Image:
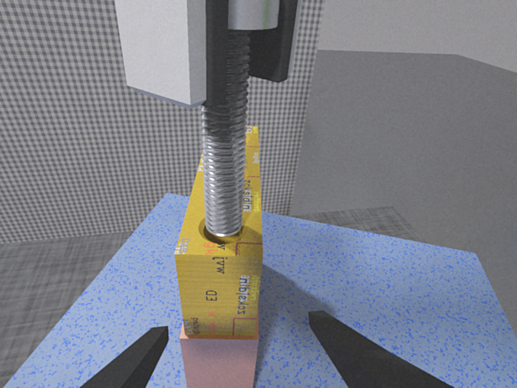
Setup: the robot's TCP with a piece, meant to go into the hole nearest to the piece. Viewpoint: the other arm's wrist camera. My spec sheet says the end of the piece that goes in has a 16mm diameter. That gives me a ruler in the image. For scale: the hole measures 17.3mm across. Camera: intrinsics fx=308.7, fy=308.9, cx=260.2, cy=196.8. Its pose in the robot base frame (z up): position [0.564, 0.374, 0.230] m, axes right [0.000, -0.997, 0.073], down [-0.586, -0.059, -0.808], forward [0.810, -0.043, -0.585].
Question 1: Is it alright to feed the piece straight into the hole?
Yes. It's lined up and straight, so guide it straight in.

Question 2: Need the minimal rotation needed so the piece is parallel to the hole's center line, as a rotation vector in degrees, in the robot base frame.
[0, 0, 0]

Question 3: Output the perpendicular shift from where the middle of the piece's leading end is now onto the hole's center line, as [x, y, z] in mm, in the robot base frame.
[0.2, 0.3, 0.0]

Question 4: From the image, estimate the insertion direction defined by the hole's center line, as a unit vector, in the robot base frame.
[0.00, 0.00, -1.00]

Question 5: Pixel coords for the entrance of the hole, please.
(223, 226)

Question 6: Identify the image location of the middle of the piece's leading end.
(223, 225)

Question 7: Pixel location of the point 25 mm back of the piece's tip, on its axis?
(224, 176)

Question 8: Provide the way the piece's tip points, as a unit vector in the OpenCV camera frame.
[-0.07, 0.81, 0.58]

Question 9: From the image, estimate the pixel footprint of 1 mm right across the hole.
2.3

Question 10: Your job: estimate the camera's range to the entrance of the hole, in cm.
13.7 cm

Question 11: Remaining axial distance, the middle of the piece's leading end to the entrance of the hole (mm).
1 mm

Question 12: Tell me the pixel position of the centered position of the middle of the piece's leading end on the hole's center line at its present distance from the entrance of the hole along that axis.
(223, 224)

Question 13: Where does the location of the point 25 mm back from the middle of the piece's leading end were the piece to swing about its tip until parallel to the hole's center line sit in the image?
(223, 176)
